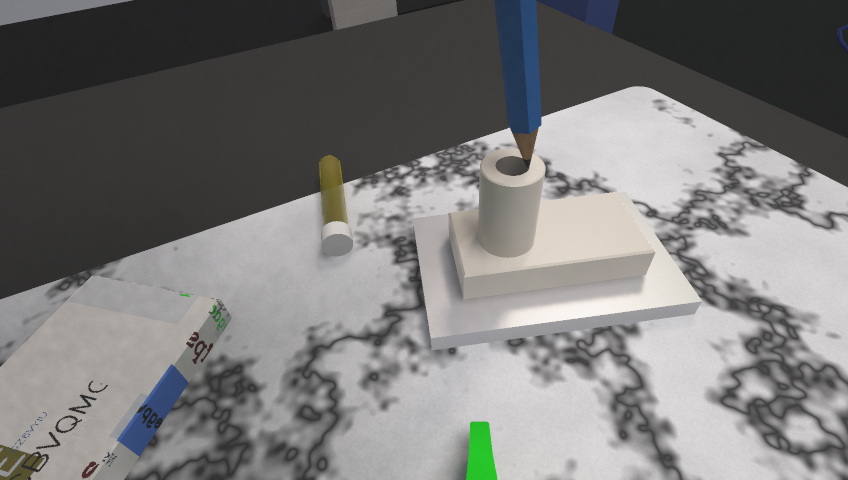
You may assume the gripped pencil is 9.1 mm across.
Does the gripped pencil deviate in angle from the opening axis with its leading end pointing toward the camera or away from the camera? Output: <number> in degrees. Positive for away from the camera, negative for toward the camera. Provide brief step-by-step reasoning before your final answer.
Leading end at (527, 166)
30 mm back along its center line: (520, 72)
If it were straight, that would be at (540, 65)
The difference has a component of 5.7 px toward the camera
At about 1.81 px/mm, that's 5.7 / 1.81 = 3.1 mm
Its tail end leans asin(3.1 / 30) = 6° that way, so its leading end points away from the camera
=> +6
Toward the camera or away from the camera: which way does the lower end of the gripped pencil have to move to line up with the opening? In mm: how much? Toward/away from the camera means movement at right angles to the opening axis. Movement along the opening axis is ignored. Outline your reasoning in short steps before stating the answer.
Leading end at (527, 166), opening at (512, 165)
Gap along the axis ≈ 0.2 mm
Pushed straight in, it lands at (527, 167)
Its miss has a component of 0.3 px toward the camera
Scale that way ≈ 2.02 px/mm
Offset = 0.3 / 2.02 = 0.1 mm
=> Away, 0.1 mm
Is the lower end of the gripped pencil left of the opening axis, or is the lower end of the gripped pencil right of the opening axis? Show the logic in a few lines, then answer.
Leading end at (527, 166), opening at (512, 165)
Gap along the axis ≈ 0.2 mm
Pushed straight in, it lands at (527, 167)
Its miss has a component of 15.4 px right
Scale that way ≈ 3.49 px/mm
Offset = 15.4 / 3.49 = 4.4 mm
=> Right
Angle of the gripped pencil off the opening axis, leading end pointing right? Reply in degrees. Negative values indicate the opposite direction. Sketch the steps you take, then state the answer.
Leading end at (527, 166)
30 mm back along its center line: (520, 72)
If it were straight, that would be at (540, 65)
The difference has a component of 18.8 px left
At about 4.21 px/mm, that's 18.8 / 4.21 = 4.5 mm
Its tail end leans asin(4.5 / 30) = 9° that way, so its leading end points right
=> +9
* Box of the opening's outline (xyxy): [495, 156, 529, 175]
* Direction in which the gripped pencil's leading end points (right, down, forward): [0.23, 0.64, 0.73]
